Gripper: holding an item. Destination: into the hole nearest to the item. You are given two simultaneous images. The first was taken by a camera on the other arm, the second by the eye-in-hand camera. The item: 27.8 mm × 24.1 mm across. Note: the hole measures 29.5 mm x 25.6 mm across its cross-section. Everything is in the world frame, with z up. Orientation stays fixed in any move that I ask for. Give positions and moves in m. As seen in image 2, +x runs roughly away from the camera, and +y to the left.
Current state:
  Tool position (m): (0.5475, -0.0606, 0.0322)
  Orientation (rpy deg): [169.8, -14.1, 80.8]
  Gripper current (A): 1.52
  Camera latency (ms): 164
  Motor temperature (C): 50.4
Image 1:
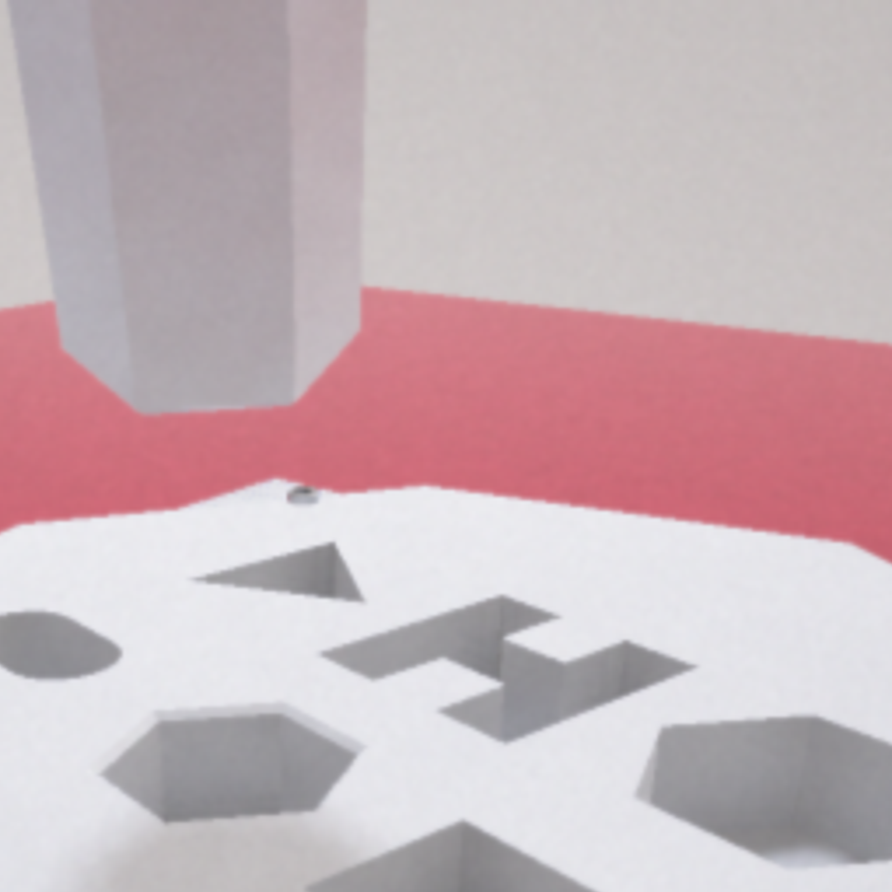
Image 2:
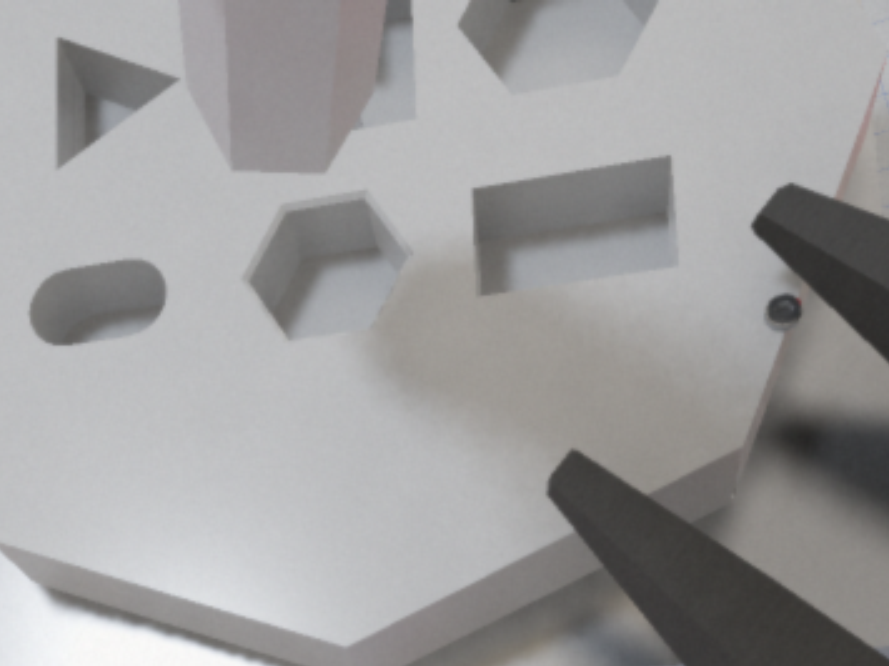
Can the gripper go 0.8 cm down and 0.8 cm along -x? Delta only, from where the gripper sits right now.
(-0.0080, 0.0000, -0.0080)
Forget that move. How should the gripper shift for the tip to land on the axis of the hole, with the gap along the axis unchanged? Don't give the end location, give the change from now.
(0.0013, 0.0015, 0.0000)
